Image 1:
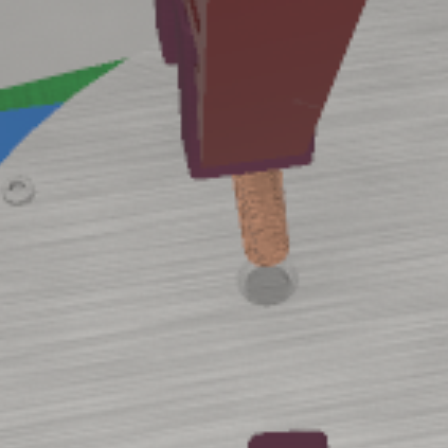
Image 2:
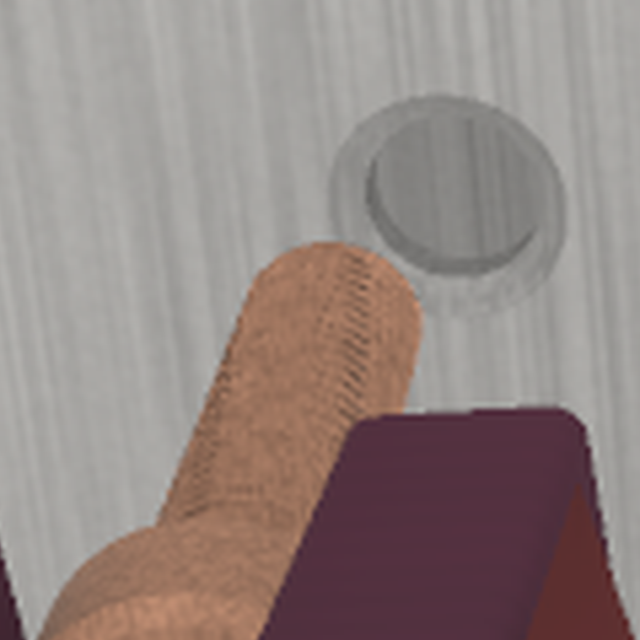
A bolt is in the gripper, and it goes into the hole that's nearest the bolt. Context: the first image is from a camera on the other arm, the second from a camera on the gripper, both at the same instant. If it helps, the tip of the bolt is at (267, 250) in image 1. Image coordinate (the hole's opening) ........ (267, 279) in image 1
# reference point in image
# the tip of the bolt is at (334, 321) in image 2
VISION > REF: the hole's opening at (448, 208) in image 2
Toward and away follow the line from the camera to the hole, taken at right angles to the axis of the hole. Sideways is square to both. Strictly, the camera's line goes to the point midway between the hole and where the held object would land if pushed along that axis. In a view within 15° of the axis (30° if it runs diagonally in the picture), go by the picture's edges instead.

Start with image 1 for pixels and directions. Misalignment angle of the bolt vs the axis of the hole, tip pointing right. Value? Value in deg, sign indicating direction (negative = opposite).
0
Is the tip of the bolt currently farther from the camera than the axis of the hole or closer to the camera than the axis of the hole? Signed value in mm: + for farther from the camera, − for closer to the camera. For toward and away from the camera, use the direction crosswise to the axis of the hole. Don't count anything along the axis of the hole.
-2.9
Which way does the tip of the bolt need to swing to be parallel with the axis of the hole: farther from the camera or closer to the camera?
Farther
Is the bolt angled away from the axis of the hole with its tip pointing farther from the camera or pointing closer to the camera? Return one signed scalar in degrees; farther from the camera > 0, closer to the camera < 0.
-4
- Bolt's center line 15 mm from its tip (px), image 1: (259, 189)
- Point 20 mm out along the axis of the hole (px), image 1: (259, 212)
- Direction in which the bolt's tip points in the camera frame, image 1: [0.02, 0.49, 0.87]
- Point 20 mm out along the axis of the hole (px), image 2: (371, 371)
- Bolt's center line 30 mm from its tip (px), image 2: (236, 625)
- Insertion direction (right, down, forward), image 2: [-0.04, -0.41, 0.91]
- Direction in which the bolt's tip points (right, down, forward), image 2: [-0.11, -0.40, 0.91]
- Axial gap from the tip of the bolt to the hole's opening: 13.2 mm
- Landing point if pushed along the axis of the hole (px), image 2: (387, 217)
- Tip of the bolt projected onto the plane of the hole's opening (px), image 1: (272, 292)
